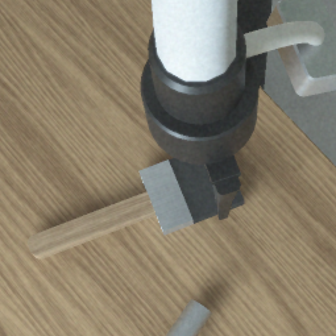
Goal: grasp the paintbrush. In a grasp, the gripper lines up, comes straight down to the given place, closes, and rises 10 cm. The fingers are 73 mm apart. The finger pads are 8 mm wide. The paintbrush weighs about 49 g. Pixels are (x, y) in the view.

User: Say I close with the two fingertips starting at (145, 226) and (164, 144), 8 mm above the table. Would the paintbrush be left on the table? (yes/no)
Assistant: no
